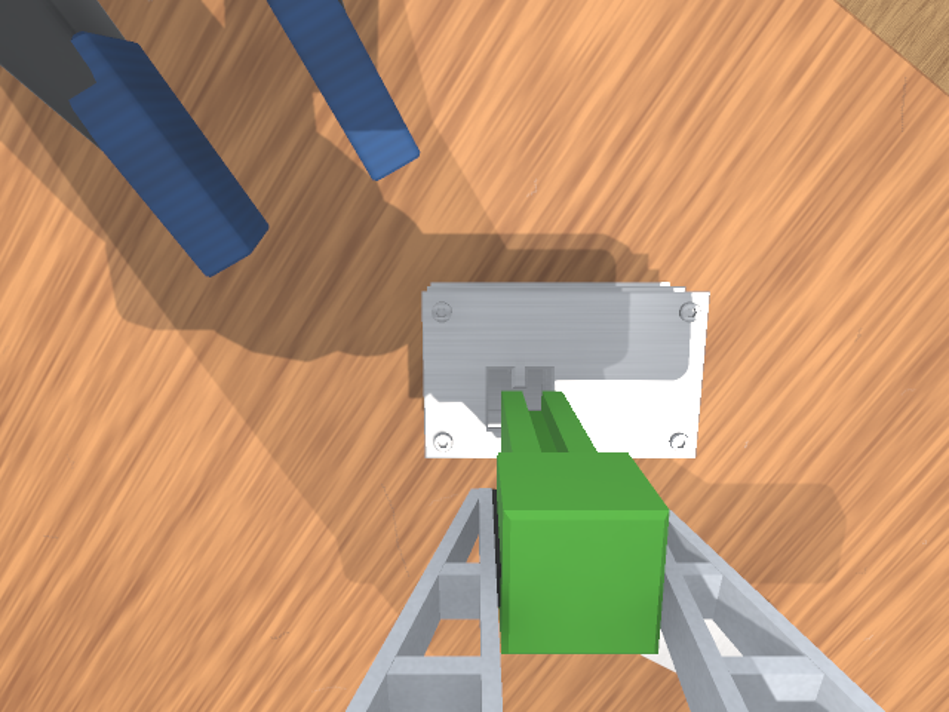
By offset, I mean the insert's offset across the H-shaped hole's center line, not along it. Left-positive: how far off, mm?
-1.6 mm
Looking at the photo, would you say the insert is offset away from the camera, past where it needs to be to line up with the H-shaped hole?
Yes
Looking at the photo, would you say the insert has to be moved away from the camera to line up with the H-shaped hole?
No
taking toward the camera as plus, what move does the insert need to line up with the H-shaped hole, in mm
+5.2 mm
